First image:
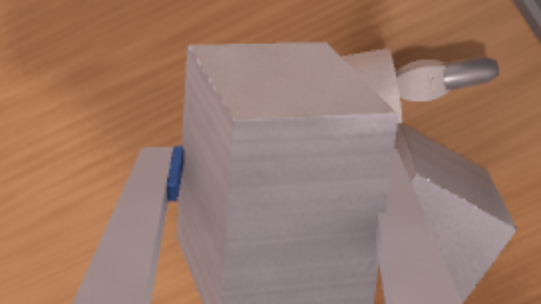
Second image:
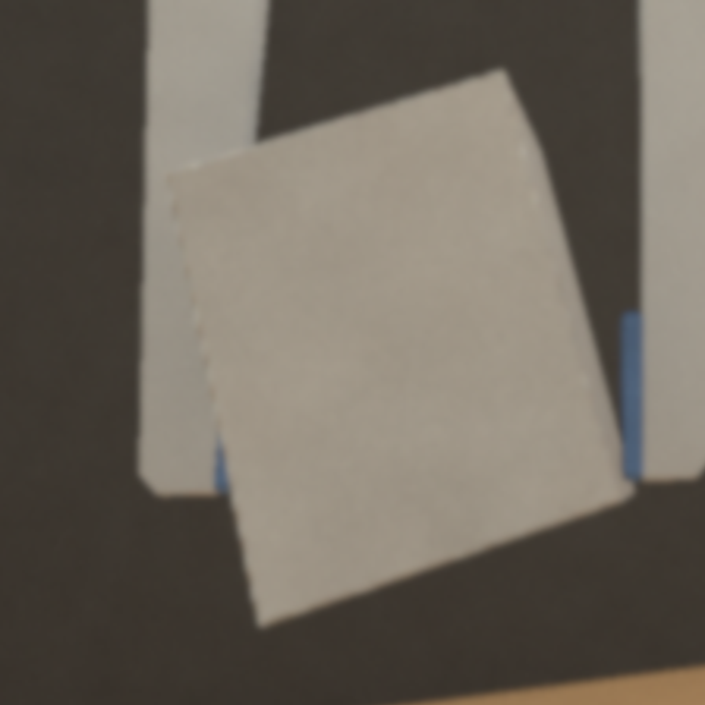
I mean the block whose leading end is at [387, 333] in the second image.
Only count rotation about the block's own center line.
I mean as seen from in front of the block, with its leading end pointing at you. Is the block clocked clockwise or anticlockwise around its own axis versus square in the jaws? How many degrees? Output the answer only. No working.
anticlockwise, 17°
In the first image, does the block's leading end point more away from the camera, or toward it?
toward
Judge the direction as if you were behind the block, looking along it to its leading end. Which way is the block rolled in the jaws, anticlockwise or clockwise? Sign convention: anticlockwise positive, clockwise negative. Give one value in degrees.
-17
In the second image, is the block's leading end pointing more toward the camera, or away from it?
toward
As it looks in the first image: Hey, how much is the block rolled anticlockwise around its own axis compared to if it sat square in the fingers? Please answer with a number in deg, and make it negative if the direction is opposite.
17
